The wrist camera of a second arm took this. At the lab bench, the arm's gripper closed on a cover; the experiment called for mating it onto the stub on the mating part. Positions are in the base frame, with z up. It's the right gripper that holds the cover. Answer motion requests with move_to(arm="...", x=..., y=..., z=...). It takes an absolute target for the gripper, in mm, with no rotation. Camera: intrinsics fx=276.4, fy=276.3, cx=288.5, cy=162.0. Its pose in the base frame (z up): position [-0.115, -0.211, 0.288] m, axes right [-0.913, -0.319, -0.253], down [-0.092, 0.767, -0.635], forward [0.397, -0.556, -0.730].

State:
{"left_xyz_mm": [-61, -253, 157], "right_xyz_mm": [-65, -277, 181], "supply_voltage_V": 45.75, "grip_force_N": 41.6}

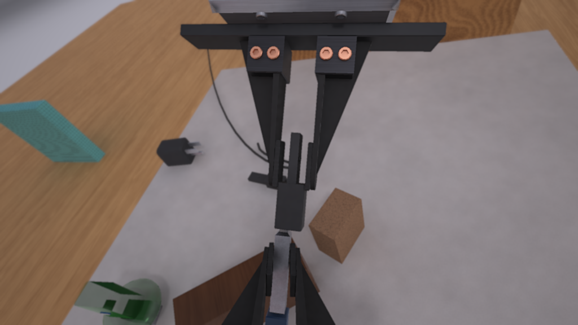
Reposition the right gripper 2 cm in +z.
move_to(arm="right", x=-65, y=-277, z=201)
